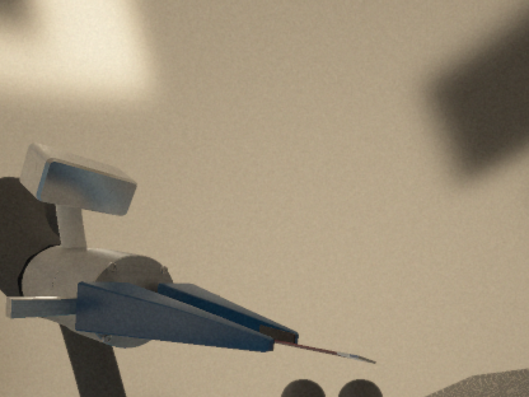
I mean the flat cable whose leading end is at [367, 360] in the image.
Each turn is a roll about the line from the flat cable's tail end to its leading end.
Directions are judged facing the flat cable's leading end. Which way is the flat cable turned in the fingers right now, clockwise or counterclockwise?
Clockwise
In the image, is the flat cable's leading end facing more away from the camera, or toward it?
Toward
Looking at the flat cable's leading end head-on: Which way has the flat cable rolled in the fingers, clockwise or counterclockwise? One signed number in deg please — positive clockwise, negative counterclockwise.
+17
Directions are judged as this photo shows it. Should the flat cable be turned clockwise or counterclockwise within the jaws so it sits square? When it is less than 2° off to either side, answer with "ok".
Counterclockwise
